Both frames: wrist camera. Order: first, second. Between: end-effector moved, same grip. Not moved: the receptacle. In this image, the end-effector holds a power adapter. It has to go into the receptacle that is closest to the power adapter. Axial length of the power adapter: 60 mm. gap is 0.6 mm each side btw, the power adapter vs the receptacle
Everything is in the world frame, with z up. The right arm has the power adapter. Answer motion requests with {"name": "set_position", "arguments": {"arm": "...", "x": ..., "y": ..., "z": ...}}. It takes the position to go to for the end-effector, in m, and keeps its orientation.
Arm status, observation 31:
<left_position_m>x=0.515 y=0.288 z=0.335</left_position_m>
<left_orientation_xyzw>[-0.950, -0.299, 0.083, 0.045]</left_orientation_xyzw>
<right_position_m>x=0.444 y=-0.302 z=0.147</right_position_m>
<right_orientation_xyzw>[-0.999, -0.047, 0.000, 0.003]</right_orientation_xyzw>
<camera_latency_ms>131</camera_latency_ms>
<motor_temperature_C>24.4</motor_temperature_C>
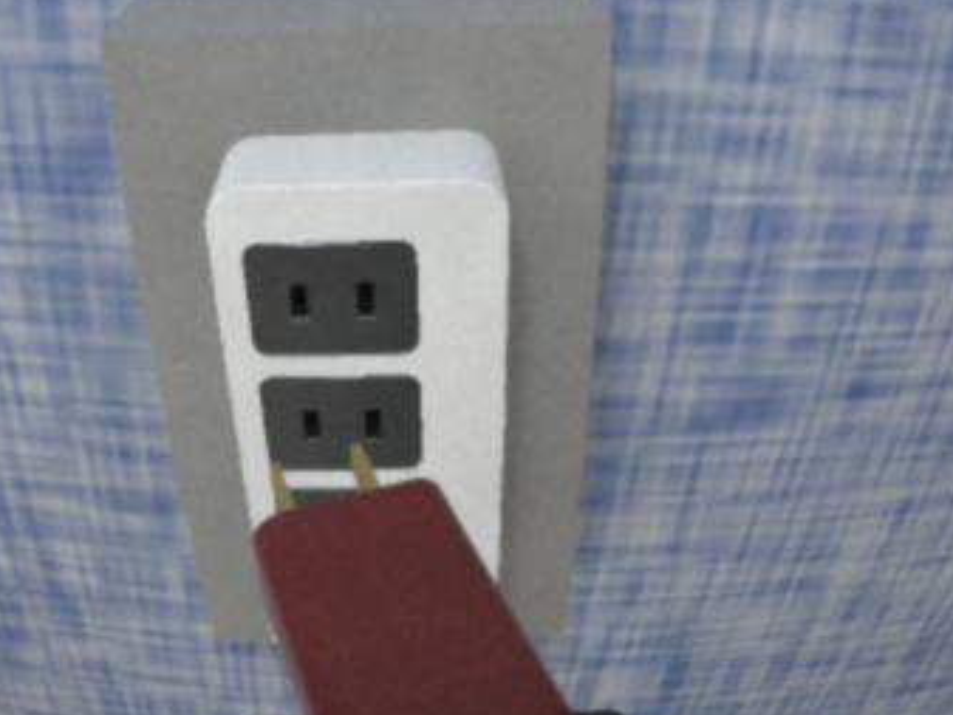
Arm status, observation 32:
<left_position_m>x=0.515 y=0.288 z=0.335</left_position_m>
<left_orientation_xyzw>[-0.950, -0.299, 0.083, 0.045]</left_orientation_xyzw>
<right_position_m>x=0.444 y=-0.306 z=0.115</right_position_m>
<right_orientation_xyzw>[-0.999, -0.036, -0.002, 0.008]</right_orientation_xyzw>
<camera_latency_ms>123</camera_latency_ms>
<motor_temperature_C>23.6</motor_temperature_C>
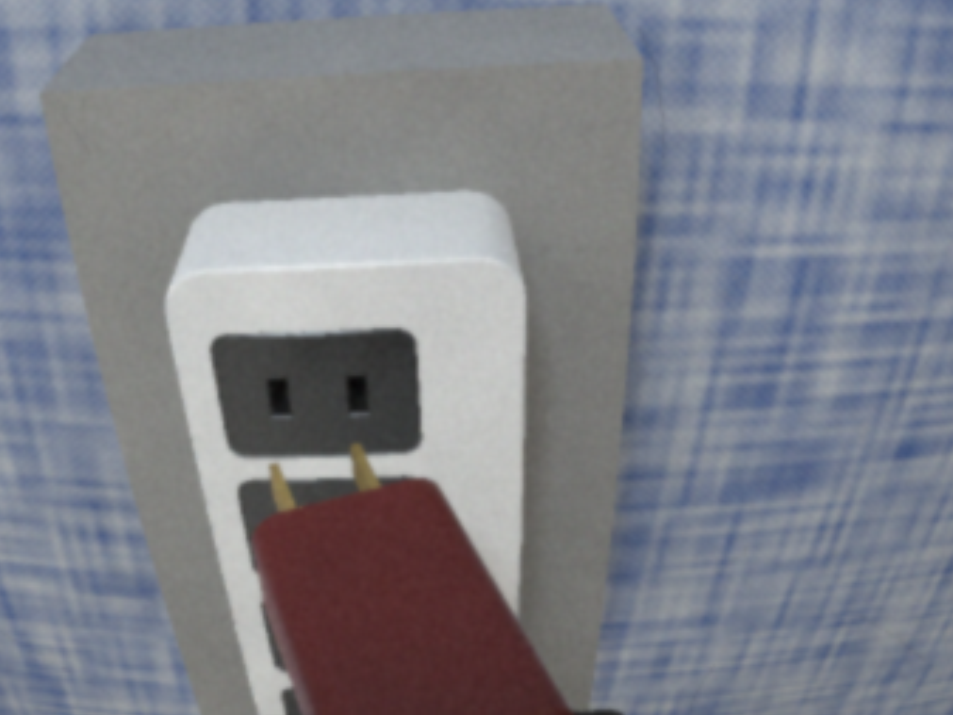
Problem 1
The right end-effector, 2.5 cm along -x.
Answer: {"name": "set_position", "arguments": {"arm": "right", "x": 0.419, "y": -0.306, "z": 0.115}}
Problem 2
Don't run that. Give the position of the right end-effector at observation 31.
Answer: x=0.444 y=-0.302 z=0.147
